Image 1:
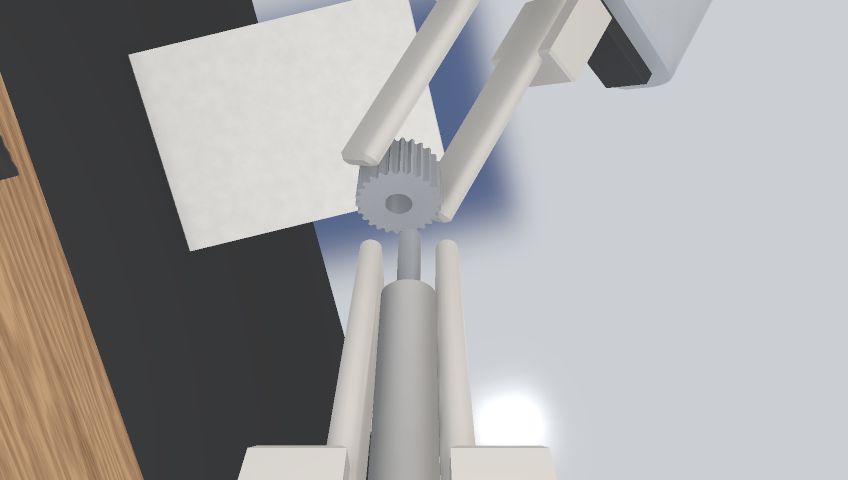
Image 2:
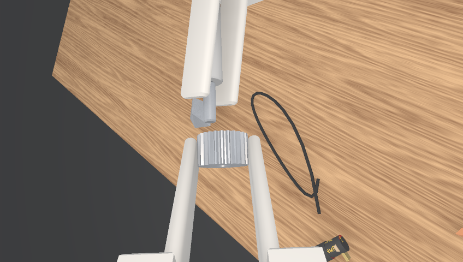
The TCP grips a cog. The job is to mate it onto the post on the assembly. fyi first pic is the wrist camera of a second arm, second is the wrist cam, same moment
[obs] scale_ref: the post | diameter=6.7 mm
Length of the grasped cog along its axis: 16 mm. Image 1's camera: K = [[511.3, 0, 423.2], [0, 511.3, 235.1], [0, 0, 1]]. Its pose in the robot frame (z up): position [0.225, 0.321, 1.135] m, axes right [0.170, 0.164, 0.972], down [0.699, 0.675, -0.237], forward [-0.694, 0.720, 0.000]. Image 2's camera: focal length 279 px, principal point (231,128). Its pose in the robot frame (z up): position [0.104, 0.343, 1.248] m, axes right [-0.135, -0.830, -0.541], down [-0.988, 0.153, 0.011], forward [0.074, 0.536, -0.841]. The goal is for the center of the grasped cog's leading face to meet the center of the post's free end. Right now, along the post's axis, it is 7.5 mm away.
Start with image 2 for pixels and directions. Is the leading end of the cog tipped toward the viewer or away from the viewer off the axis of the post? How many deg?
0.0 deg
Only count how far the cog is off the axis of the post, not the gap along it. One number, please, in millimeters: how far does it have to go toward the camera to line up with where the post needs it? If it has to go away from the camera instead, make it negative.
-1.5 mm
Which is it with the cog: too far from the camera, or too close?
Too close to the camera, 1.5 mm.
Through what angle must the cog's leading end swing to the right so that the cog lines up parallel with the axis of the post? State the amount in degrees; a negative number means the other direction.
0.0
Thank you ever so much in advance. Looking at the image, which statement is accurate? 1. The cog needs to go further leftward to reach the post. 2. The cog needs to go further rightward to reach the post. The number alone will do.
1
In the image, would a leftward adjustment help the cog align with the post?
Yes
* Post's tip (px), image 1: (410,234)
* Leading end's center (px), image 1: (398,204)
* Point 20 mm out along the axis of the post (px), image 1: (411,189)
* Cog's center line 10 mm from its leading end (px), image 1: (399,182)
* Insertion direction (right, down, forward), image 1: [0.00, 0.73, -0.69]
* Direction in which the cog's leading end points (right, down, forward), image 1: [0.00, 0.73, -0.69]
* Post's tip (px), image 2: (209,122)
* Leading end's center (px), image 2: (222,135)
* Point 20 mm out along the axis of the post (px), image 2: (210,160)
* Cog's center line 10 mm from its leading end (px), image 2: (223,154)
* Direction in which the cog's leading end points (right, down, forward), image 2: [-0.04, -0.98, 0.22]
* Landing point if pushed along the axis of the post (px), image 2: (221,121)
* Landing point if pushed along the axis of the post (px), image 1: (397,221)
